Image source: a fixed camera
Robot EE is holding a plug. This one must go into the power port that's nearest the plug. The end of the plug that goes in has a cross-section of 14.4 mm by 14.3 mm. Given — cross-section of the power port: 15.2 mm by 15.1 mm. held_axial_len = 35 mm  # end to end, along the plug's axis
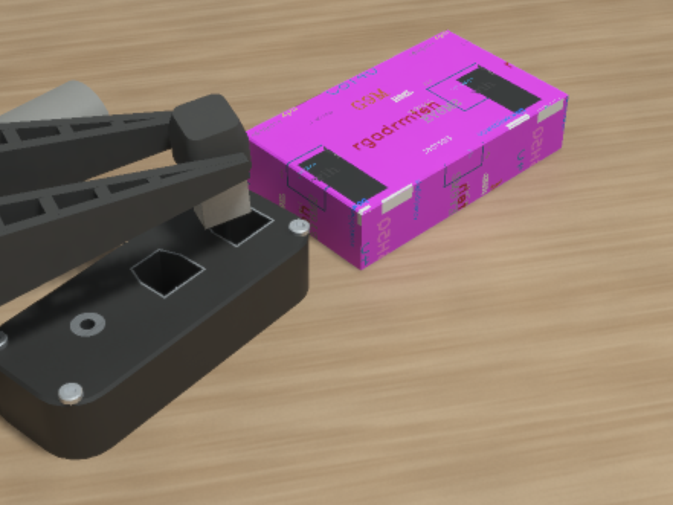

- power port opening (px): (235, 222)

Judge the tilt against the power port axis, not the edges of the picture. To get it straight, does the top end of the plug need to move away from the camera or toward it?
Away

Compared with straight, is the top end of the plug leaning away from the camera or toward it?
Toward
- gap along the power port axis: 6 mm
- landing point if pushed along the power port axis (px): (219, 220)
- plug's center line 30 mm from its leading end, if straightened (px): (214, 120)

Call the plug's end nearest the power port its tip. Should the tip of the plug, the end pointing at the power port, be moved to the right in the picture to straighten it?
No

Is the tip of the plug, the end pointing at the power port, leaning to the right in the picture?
Yes
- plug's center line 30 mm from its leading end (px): (207, 129)

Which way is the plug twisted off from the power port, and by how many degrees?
Clockwise, 23°

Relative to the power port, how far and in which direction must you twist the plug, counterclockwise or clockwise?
Twist it 23° counterclockwise.
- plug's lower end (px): (218, 205)
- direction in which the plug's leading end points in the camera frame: [0.04, 0.70, 0.72]
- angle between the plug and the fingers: 84°
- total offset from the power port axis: 5 mm
